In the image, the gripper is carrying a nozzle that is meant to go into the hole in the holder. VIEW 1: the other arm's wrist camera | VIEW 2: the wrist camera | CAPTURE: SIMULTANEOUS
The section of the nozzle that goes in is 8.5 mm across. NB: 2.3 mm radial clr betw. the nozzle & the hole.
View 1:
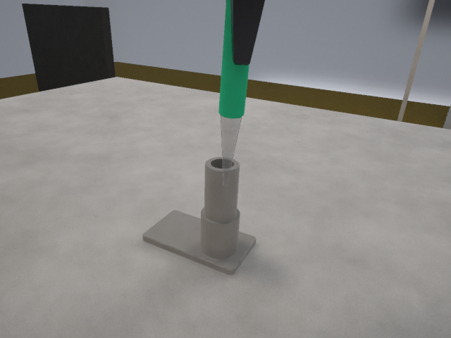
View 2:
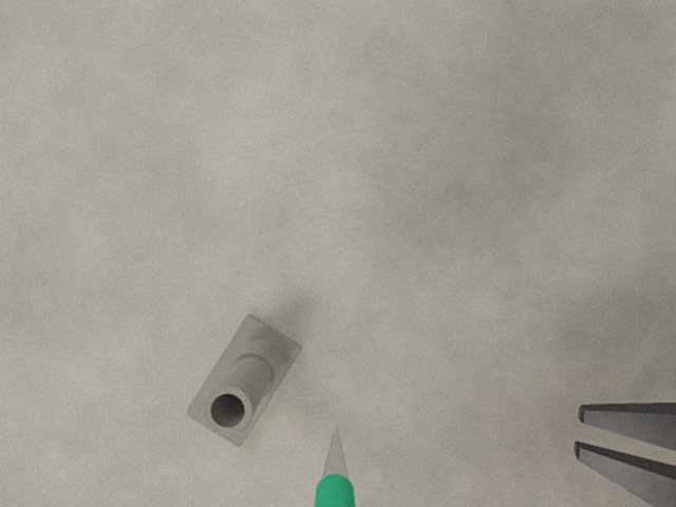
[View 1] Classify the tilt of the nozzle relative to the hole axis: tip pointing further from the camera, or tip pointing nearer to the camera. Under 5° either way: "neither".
neither
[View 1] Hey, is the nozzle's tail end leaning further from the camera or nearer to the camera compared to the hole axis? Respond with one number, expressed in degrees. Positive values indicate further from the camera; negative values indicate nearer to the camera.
0
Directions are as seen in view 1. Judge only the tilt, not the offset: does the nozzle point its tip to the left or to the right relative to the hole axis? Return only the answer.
Left
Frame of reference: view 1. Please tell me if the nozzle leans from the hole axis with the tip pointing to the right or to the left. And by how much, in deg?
Left, 2°
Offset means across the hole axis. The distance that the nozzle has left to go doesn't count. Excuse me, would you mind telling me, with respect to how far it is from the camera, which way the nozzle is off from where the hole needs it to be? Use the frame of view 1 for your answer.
Too near the camera
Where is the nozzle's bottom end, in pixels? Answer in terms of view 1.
(225, 185)
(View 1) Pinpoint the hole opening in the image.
(222, 163)
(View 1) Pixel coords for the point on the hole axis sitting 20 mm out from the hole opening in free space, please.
(223, 129)
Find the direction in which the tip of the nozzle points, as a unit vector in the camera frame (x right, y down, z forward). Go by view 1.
[-0.08, 0.90, 0.42]
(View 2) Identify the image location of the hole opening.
(227, 410)
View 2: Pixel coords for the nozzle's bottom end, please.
(336, 428)
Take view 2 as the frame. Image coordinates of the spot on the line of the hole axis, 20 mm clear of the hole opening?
(206, 441)
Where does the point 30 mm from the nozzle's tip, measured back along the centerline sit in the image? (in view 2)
(335, 487)
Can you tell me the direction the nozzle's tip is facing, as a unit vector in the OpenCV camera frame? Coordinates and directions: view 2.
[0.01, 0.02, 1.00]
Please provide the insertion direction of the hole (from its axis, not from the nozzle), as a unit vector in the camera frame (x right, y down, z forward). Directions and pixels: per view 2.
[0.00, -0.01, 1.00]
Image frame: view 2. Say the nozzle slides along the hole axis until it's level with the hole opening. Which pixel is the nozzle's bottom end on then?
(336, 416)
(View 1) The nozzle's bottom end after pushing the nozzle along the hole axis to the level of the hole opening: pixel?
(224, 202)
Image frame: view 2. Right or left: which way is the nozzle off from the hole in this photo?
It's off to the right.
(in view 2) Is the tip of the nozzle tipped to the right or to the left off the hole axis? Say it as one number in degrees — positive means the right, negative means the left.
1
